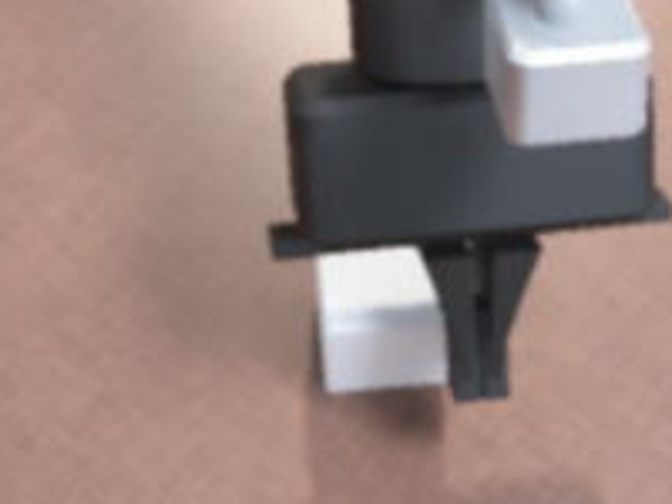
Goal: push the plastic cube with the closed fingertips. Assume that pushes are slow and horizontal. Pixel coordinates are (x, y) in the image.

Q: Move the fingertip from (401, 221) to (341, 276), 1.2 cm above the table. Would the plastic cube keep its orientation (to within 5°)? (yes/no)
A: no
